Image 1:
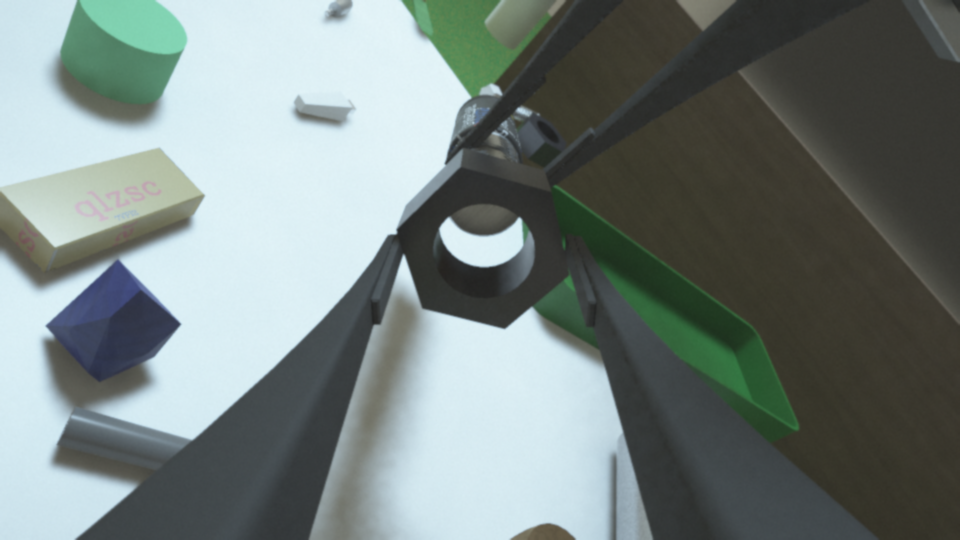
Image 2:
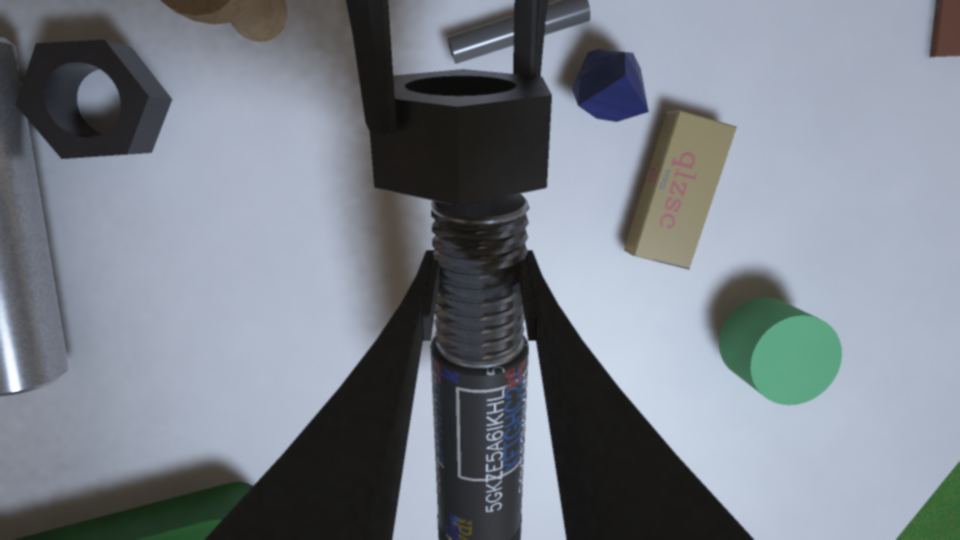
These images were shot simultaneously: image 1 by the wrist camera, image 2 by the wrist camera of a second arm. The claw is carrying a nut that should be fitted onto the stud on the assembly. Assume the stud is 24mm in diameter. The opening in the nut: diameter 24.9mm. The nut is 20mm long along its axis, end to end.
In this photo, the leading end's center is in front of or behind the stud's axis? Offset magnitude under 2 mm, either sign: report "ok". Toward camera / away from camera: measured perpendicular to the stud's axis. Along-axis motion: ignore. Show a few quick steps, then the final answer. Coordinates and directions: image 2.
Image 2: leading end at (461, 173), stud at (479, 200)
Image 1: leading end at (484, 225), stud at (483, 199)
Let g be the gap along the axis, d the offset away from image 2's camera, and s the offset to the right in image 2
s ≈ -4.2 mm
In image 2 it looks 6.4 mm out along the axis: 0.94 g + 0.35 d + 0.01 s = 6.4
In image 1 it looks 0.2 mm across the axis (right is positive): -0.7 d - 0.72 s = 0.2
Solving: g = 5.4 mm, d = 4.0 mm
=> Behind
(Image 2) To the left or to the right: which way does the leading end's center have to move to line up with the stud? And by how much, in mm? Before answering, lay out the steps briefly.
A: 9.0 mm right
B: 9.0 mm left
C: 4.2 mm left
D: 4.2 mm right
Leading end at (461, 173), stud at (479, 200)
Gap along the axis ≈ 5.3 mm
Pushed straight on, it lands at (462, 194)
Its miss has a component of 17.4 px to the left
Scale that way ≈ 4.17 px/mm
Offset = 17.4 / 4.17 = 4.2 mm
=> D
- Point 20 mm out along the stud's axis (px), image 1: (483, 222)
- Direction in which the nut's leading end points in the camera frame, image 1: [0.01, -0.41, 0.91]
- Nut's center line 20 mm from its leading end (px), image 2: (460, 86)
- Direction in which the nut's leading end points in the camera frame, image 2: [0.00, 0.89, 0.46]
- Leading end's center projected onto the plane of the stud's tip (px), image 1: (484, 218)
